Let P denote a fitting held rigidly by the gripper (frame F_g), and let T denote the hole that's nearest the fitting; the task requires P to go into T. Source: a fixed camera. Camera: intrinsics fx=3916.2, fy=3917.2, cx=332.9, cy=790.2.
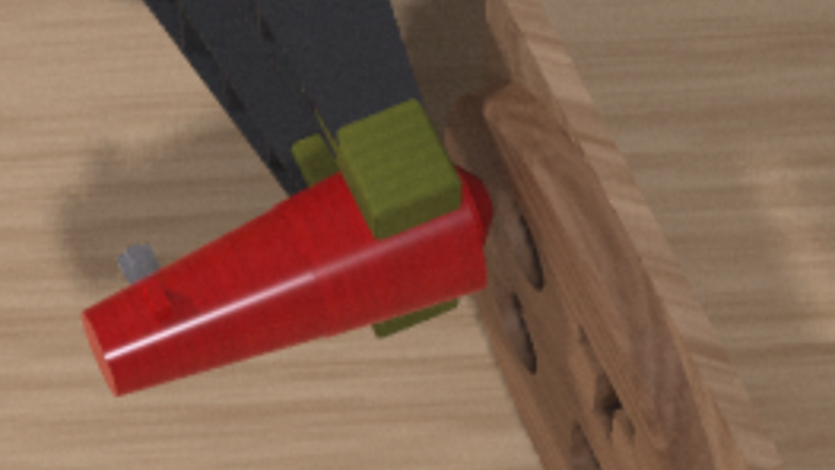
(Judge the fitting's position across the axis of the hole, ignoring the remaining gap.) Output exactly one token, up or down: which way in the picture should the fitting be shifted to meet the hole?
down
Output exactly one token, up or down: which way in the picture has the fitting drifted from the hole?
up
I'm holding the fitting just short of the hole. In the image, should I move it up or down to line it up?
down
